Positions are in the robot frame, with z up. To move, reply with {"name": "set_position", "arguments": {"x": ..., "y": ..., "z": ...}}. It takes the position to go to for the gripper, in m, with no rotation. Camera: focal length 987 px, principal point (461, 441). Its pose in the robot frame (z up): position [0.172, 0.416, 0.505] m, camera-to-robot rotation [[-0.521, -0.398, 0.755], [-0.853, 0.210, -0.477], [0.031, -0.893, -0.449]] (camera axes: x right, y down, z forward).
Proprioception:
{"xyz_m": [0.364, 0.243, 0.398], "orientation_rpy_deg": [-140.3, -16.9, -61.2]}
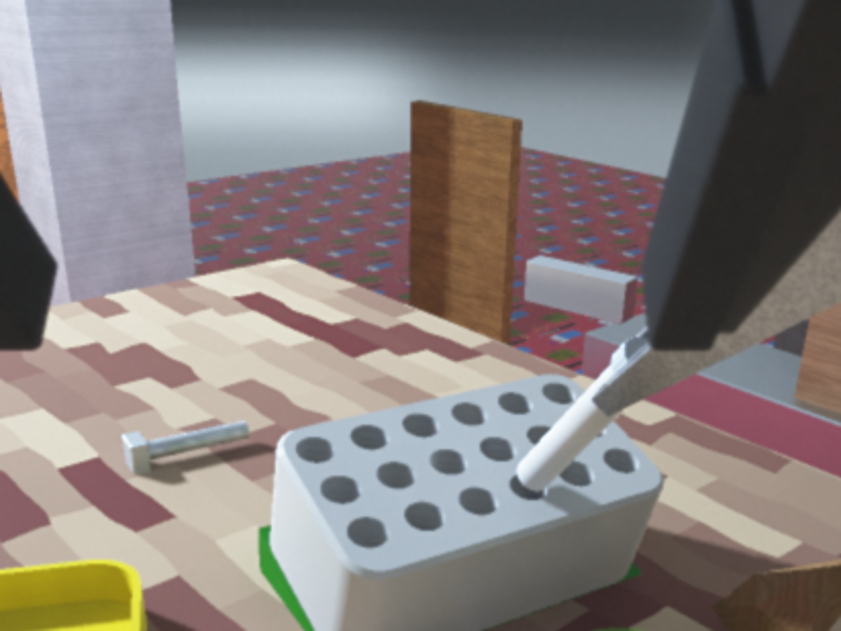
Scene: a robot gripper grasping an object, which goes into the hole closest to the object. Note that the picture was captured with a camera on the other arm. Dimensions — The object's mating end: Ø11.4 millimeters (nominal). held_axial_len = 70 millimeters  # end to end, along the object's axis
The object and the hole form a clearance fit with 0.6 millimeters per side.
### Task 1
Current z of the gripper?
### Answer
0.398 m
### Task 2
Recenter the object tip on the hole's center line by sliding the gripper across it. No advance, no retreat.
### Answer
{"name": "set_position", "arguments": {"x": 0.362, "y": 0.245, "z": 0.397}}
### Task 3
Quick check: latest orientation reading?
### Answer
[-140.3, -16.9, -61.2]
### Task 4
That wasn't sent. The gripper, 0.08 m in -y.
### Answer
{"name": "set_position", "arguments": {"x": 0.364, "y": 0.163, "z": 0.398}}
